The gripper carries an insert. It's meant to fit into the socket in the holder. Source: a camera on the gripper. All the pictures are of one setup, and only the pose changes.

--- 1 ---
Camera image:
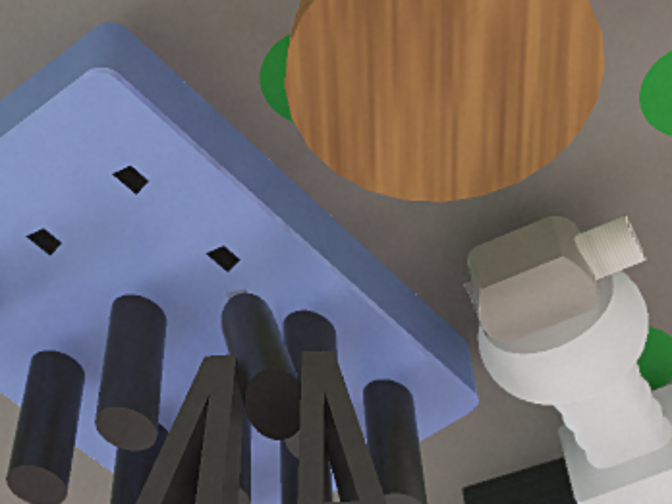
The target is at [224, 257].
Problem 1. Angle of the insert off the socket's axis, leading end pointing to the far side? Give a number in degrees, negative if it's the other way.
+19
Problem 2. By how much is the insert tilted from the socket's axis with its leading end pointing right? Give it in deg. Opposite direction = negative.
-9
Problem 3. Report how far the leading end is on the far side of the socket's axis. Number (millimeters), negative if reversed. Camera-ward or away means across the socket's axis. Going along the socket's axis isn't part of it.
-1.0
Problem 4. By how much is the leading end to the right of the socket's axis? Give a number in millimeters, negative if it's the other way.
+2.4
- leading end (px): [240, 302]
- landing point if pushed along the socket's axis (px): [241, 252]

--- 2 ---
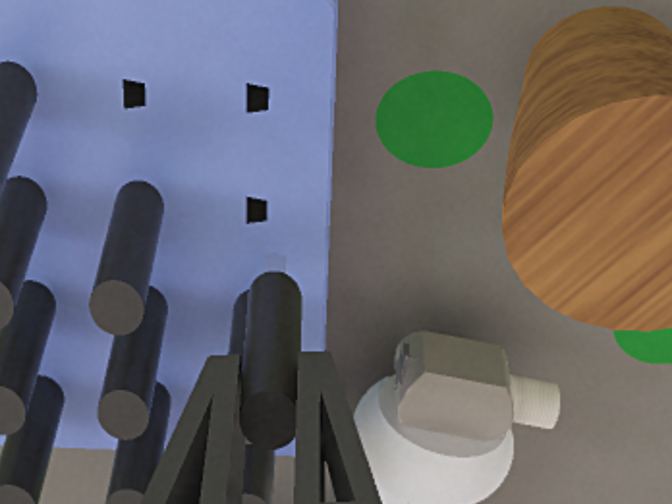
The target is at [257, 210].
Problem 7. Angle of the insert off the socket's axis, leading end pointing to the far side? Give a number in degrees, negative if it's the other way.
+1
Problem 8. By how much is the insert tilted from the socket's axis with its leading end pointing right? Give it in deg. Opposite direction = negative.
-1
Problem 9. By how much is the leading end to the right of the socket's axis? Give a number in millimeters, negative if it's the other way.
+3.3
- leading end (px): [276, 264]
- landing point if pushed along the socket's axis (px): [280, 211]

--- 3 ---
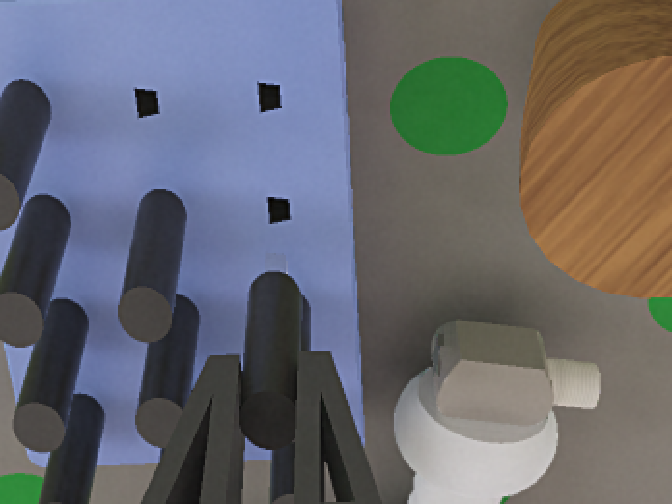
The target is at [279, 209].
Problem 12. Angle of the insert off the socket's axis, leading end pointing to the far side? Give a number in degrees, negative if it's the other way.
0
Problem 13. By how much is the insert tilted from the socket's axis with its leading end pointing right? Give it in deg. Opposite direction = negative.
0
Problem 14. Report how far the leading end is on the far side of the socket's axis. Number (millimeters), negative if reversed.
0.0
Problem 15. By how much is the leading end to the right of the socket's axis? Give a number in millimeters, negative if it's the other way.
0.0
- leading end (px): [276, 264]
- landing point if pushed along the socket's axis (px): [279, 209]

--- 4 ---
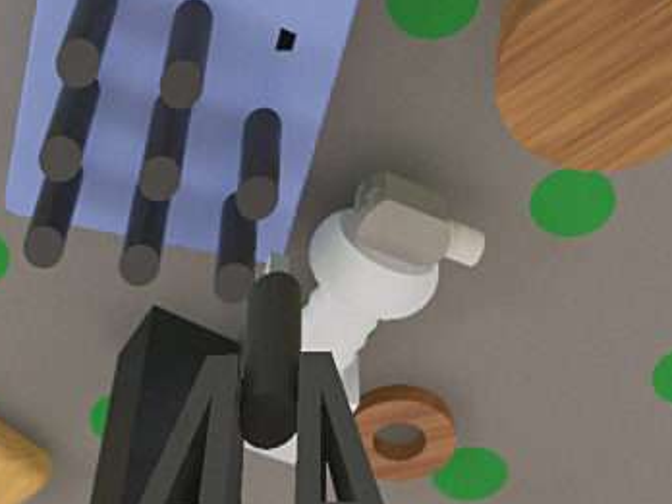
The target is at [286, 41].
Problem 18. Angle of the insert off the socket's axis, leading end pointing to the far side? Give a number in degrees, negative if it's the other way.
0
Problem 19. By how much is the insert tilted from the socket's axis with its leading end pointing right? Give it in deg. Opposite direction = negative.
0
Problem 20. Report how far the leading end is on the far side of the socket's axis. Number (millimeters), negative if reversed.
-0.1
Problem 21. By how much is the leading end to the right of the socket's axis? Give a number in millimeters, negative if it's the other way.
0.0
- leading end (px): [276, 264]
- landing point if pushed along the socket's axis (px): [286, 40]

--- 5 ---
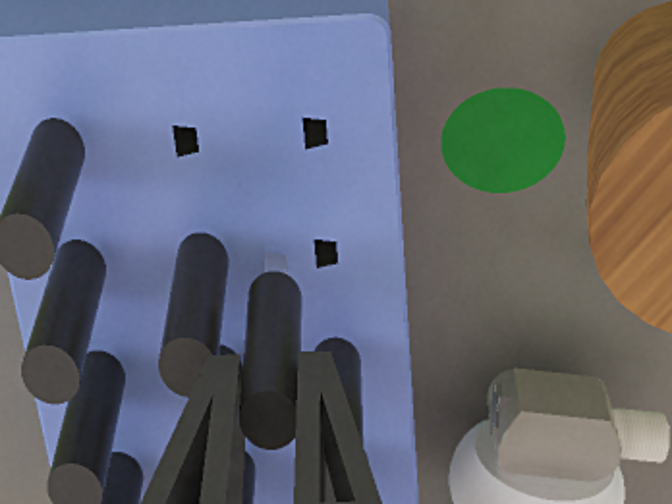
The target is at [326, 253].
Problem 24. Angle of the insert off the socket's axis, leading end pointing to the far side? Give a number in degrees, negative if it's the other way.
-2
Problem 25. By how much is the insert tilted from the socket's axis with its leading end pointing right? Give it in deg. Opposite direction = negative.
0
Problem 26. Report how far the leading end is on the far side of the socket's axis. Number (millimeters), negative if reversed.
+1.5
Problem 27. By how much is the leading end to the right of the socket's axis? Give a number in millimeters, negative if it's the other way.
-6.6
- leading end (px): [276, 264]
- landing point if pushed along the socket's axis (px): [276, 260]

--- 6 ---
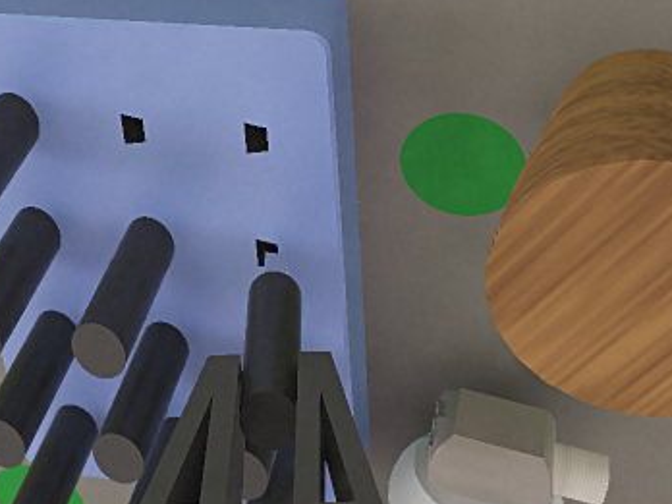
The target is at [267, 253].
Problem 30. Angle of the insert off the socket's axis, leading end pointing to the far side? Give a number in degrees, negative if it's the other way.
+5
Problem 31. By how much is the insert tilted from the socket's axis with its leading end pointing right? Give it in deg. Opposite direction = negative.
-10
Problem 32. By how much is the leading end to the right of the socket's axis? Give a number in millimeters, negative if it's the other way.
+1.6
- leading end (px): [276, 264]
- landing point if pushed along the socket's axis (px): [279, 256]

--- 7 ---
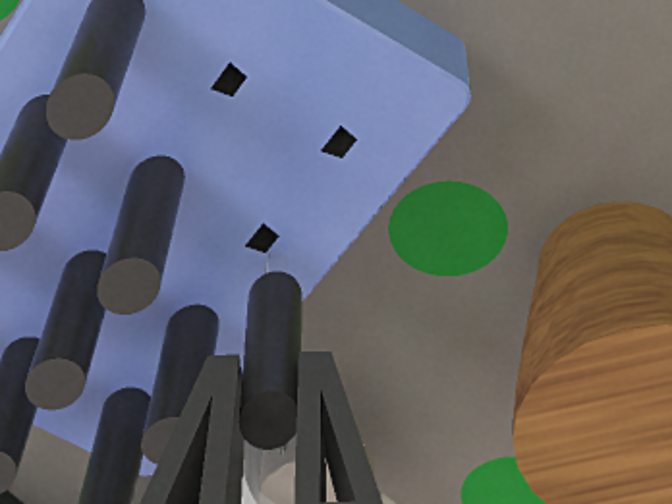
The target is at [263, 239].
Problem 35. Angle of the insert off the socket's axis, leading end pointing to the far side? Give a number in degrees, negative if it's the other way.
0
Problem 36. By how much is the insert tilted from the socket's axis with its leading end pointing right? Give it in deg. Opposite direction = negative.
-2
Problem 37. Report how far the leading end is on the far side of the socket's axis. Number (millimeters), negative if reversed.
+1.9
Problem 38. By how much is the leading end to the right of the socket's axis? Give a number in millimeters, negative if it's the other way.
+2.2
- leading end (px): [276, 264]
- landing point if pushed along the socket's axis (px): [277, 252]

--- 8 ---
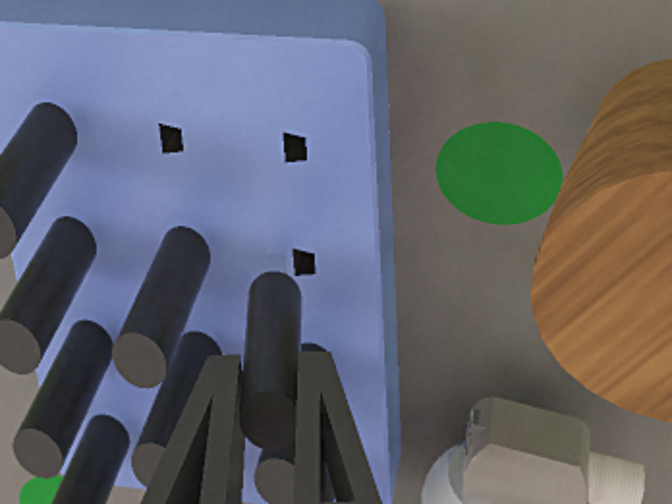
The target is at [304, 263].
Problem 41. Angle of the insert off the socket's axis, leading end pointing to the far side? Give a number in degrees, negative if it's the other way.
+4
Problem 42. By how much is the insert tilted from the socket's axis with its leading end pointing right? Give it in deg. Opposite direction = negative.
-10
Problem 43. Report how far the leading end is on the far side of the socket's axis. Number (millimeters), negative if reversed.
-0.3
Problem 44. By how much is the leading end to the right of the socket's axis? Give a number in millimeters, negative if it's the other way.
-3.5
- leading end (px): [276, 264]
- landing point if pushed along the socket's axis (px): [280, 253]
